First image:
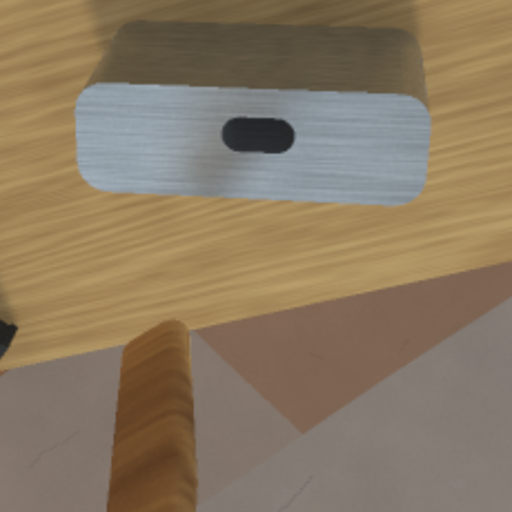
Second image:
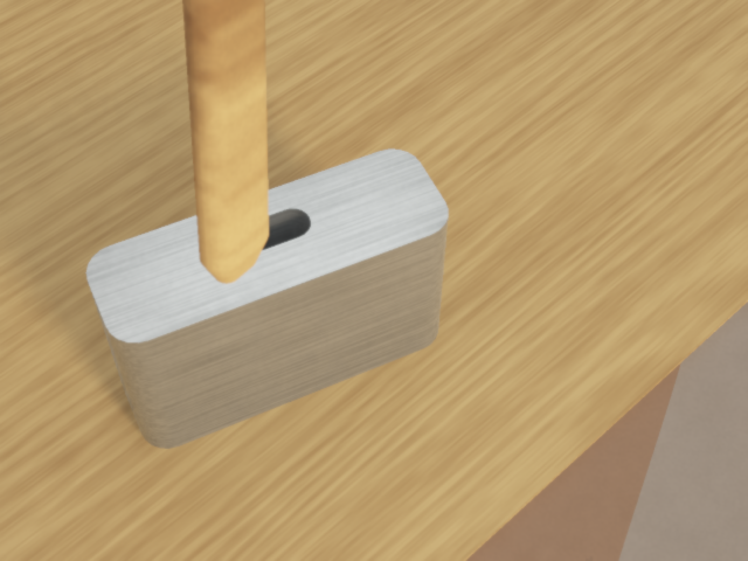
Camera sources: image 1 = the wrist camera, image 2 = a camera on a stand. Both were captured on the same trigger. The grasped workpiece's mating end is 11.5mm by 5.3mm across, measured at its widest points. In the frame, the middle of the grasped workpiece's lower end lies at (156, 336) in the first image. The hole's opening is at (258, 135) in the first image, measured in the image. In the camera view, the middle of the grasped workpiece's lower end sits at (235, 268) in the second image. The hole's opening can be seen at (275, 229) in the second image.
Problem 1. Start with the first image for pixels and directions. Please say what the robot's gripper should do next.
Tilt the grasped workpiece's tail end 5 degrees left and 13 degrees to the far side, pivoting on its leading end. Turn it 31 degrees clockwise, as seen from its tail end. Shift the grasped workpiece 0.83 cm right and 2.65 cm to the near side. Then guide it straight in.
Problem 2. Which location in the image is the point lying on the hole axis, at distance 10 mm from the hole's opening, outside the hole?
(253, 158)
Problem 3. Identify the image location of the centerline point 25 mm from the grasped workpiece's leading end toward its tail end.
(154, 397)
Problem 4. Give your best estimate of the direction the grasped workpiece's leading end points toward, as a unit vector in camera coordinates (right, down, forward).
[0.00, -0.25, 0.97]
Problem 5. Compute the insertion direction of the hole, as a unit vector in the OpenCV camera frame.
[0.14, -0.44, 0.89]
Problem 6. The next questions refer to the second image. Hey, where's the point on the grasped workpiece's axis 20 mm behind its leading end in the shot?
(230, 146)
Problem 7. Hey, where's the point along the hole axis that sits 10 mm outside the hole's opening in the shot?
(271, 191)
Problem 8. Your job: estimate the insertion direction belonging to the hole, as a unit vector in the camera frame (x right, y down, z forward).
[0.00, 0.57, 0.82]
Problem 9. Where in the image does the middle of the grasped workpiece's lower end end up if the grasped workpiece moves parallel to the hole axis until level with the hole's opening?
(251, 372)
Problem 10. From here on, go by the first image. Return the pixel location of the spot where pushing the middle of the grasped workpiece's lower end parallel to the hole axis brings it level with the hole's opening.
(178, 256)
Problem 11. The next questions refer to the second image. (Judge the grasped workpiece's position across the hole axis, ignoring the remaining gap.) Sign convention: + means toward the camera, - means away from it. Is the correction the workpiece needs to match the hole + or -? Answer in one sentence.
The correction is -.
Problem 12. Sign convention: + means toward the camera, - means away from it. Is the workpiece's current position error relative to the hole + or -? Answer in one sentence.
The error is +.
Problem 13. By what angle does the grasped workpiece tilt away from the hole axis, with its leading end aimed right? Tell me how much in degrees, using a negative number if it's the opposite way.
-5
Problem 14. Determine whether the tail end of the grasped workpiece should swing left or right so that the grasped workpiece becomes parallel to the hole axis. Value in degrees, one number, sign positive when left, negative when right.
5
